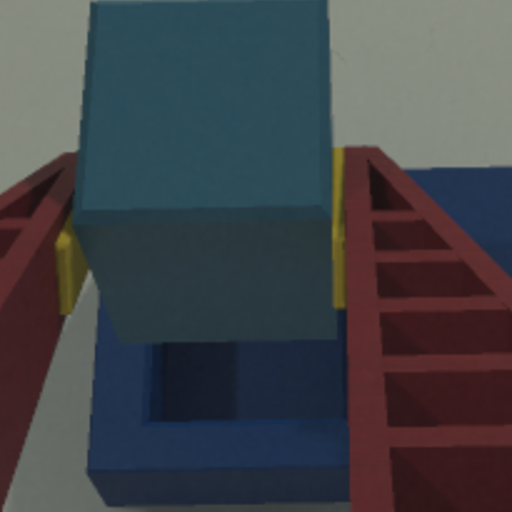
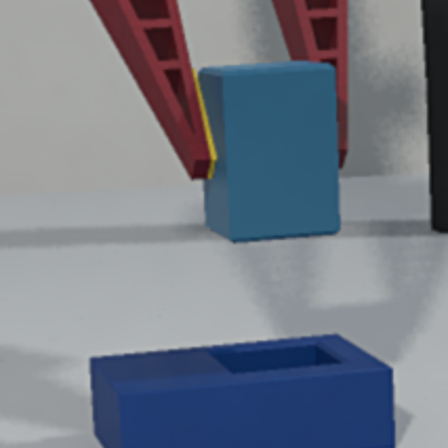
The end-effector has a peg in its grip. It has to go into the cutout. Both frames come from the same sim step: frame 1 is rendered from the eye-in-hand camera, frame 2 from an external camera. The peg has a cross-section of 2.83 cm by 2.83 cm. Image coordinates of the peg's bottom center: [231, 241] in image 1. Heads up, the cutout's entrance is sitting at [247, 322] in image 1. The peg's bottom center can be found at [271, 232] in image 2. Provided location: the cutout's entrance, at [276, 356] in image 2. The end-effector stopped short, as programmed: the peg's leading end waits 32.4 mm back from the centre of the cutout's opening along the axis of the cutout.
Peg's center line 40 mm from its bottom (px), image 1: [206, 109]
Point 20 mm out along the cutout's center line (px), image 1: [237, 276]
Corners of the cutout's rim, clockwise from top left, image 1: [157, 235], [339, 231], [343, 416], [148, 420]
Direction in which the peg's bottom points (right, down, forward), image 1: [0.03, 0.56, 0.83]
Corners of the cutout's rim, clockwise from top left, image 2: [210, 351], [314, 341], [346, 362], [235, 372]
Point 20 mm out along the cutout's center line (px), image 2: [273, 280]
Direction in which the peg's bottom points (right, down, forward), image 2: [0.06, 0.97, 0.22]
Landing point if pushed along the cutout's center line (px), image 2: [276, 356]
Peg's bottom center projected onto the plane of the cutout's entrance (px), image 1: [247, 321]

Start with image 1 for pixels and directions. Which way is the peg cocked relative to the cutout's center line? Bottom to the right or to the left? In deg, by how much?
0 degrees

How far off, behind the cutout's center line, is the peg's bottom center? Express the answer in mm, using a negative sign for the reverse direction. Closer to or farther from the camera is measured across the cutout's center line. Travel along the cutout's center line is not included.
0.3

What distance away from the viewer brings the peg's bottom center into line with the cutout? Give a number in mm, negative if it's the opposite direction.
-0.3

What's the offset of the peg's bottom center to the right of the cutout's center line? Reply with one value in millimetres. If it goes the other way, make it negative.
0.1
